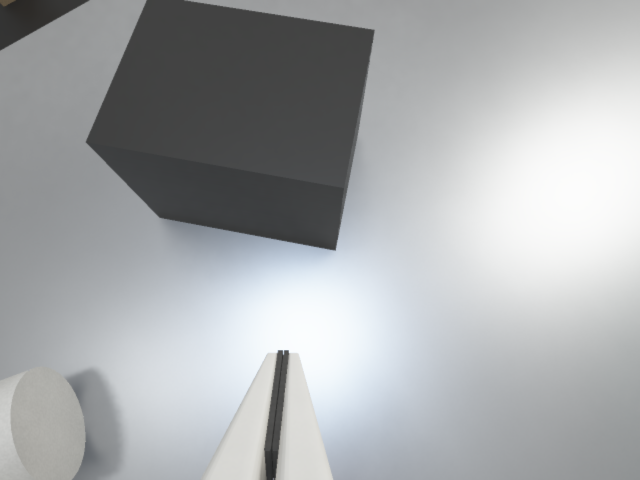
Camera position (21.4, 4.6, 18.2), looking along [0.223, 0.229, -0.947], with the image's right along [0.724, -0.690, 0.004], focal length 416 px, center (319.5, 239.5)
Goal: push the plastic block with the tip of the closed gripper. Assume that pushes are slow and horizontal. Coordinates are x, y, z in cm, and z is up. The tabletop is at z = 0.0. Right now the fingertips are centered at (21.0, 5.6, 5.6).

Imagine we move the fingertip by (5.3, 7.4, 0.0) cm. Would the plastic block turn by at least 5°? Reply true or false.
true

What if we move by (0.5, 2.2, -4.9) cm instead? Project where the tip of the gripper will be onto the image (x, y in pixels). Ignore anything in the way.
(266, 320)

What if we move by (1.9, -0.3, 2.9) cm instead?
(343, 314)
